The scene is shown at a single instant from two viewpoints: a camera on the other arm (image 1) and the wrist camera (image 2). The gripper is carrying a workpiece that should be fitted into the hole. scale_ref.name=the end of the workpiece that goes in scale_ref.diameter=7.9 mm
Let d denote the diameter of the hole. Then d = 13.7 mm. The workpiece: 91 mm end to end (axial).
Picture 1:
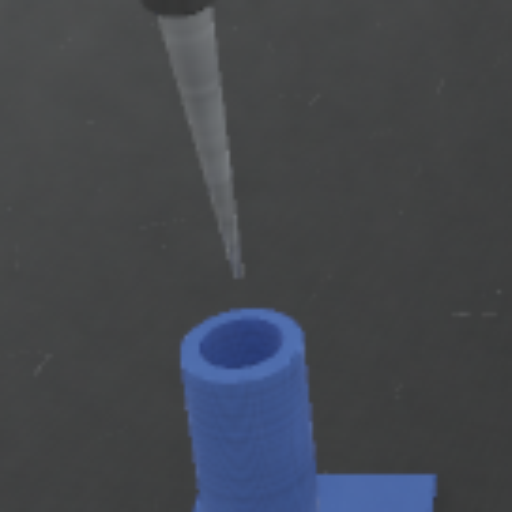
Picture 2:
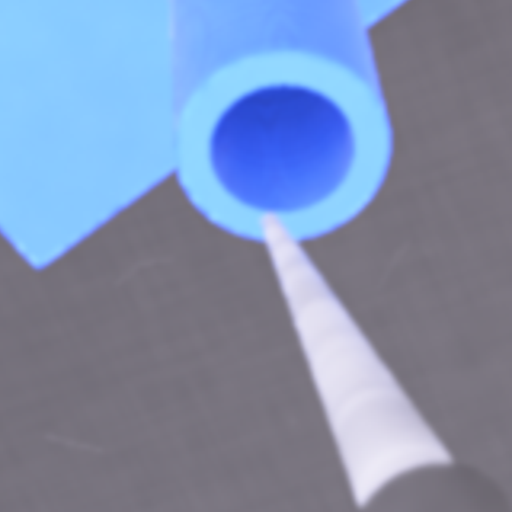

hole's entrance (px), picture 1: (241, 342)
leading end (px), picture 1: (238, 274)
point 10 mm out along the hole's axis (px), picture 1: (235, 291)
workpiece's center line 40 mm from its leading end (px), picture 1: (197, 72)
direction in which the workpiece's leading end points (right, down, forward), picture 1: [0.05, 0.84, 0.54]
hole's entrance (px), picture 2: (282, 149)
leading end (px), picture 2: (269, 221)
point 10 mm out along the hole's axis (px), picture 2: (289, 200)
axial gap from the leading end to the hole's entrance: 11.7 mm
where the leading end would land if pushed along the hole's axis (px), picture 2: (262, 161)
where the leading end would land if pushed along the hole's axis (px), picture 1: (245, 334)
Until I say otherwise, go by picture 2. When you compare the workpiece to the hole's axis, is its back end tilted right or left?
right
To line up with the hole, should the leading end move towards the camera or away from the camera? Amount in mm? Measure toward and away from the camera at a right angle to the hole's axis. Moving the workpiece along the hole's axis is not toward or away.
towards, 1.0 mm
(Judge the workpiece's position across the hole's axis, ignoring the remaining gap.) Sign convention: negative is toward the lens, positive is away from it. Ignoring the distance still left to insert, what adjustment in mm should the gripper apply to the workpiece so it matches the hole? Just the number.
-1.0
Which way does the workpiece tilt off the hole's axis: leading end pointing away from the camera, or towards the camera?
away
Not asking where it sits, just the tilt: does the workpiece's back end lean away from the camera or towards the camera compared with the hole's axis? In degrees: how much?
towards, 5°
